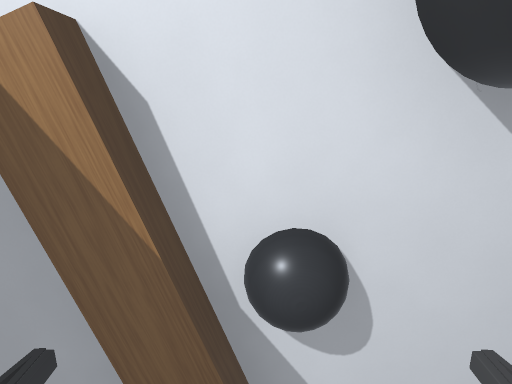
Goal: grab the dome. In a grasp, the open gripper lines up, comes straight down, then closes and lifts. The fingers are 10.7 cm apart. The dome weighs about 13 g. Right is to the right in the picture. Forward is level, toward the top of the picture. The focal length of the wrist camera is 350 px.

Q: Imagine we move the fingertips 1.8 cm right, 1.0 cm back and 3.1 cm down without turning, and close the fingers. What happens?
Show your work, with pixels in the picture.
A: Open fingertips: [161, 319] and [466, 320]
Their height above the table: 2.6 cm
Way in: clear.
Between the pads: nothing. They close 0.5 cm short of it.
Answer: The fingers miss it, and close on air.
